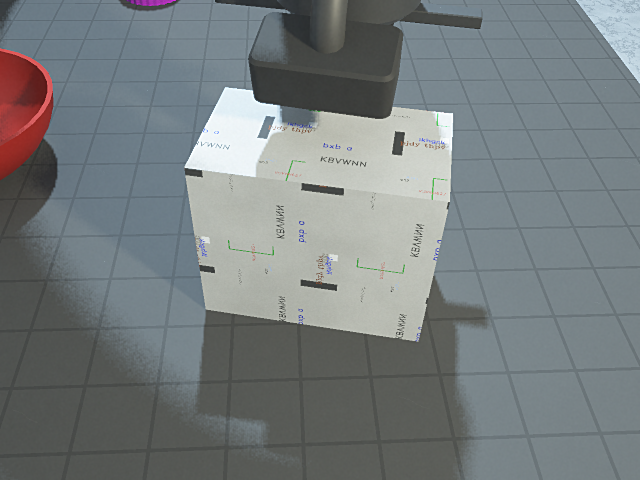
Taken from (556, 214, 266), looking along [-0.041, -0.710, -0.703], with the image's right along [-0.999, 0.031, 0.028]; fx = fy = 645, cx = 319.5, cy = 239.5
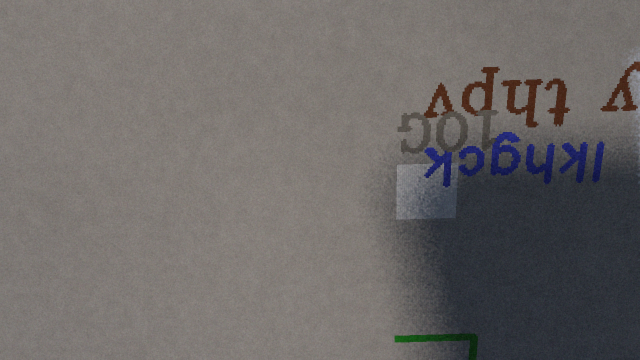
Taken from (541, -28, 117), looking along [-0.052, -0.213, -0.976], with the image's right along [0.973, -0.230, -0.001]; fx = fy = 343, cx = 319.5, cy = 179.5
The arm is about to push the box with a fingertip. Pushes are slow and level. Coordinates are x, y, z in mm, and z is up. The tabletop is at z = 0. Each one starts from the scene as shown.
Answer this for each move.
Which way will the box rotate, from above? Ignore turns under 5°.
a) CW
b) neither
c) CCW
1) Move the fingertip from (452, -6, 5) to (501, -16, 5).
b
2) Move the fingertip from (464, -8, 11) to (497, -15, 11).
b
